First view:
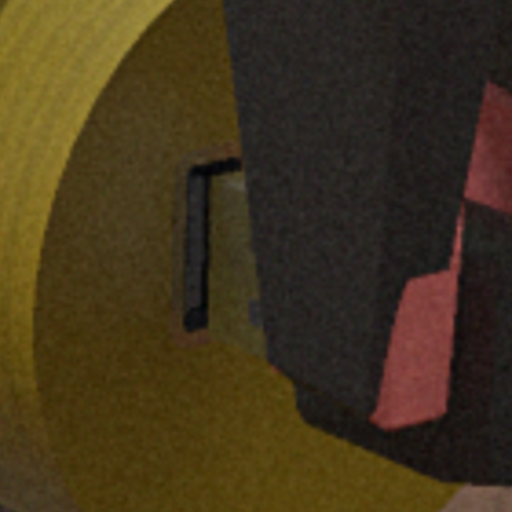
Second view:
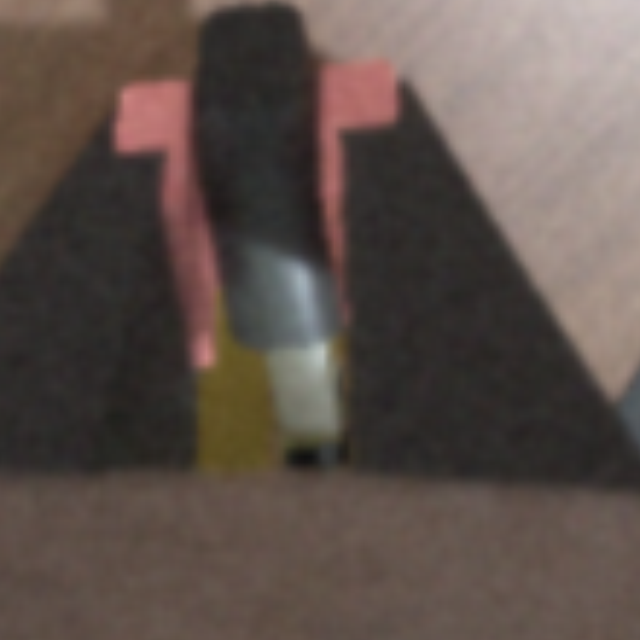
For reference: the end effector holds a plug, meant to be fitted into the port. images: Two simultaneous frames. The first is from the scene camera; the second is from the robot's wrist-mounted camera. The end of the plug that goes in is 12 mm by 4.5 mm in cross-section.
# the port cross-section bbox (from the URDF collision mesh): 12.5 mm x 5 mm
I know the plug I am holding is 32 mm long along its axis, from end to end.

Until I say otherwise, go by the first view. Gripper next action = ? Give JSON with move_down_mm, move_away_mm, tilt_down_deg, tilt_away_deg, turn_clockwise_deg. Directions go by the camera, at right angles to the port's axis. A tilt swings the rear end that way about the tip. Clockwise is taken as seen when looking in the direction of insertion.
{"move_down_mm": 0.0, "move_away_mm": -0.1, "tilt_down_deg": 0, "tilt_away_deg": 0, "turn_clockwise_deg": 0}
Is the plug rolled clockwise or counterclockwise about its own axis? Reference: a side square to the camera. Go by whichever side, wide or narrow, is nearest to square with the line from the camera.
Counterclockwise
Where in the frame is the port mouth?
[212, 244]
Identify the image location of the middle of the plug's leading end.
[231, 251]
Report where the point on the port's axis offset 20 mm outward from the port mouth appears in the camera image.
[395, 317]
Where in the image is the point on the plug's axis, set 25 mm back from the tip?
[466, 344]
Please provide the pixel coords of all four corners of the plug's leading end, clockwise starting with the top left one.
[209, 176], [258, 166], [254, 325], [205, 337]
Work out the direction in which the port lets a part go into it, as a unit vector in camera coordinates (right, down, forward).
[-0.64, -0.24, 0.73]
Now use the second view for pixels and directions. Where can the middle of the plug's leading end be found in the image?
[310, 398]
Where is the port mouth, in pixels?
[315, 418]
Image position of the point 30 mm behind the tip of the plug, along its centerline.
[253, 74]
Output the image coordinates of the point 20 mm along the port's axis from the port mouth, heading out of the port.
[277, 216]
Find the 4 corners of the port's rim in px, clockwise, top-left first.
[282, 373], [342, 367], [350, 466], [285, 473]
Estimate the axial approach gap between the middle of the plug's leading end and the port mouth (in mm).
2 mm
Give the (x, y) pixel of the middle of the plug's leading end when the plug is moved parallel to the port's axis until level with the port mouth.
[314, 418]
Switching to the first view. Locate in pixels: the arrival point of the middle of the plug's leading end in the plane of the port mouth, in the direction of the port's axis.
[212, 244]
